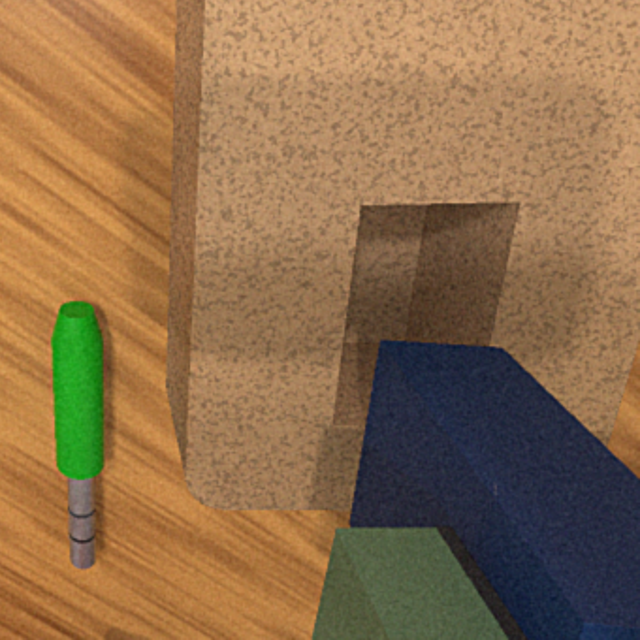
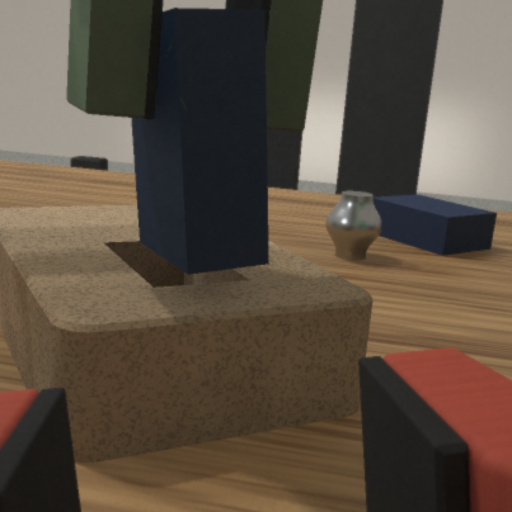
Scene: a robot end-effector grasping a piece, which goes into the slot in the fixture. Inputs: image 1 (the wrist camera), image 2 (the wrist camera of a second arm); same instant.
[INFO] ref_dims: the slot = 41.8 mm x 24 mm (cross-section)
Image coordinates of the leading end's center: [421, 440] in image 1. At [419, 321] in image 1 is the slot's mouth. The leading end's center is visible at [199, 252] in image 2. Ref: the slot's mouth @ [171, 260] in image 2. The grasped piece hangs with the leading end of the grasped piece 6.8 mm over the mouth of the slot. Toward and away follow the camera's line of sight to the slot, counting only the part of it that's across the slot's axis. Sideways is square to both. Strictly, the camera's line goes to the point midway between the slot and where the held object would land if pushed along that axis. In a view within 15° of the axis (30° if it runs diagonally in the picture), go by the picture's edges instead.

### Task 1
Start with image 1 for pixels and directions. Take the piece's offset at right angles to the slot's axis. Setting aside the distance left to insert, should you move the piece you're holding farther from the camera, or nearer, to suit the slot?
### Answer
Nearer

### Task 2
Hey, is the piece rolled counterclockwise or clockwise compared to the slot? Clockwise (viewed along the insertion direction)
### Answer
clockwise

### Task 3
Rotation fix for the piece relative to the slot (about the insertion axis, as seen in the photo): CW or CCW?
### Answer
CCW

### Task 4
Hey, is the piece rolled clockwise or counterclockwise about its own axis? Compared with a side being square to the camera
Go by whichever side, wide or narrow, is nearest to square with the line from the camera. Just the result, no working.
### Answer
clockwise

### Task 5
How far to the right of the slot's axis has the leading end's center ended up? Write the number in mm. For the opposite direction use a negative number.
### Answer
-12

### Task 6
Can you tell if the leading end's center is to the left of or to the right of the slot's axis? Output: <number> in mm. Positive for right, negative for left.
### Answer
-12

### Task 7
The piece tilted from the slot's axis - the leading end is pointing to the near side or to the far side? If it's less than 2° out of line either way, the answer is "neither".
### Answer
far side

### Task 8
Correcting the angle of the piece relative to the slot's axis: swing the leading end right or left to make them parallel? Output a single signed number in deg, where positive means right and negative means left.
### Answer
-1.2

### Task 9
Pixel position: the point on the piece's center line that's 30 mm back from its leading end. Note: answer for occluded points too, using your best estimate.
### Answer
[522, 595]

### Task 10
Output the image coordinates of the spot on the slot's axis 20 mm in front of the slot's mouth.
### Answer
[490, 397]

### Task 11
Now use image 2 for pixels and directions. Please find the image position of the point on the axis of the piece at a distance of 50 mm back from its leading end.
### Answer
[189, 19]

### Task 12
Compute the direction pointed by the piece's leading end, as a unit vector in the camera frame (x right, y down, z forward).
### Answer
[0.02, 0.96, 0.29]

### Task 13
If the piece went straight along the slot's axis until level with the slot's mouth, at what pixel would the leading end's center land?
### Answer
[198, 280]

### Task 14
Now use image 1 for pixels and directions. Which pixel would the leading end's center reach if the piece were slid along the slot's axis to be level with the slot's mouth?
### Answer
[402, 413]

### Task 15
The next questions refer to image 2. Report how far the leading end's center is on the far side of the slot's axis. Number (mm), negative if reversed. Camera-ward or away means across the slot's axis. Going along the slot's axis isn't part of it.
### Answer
-17
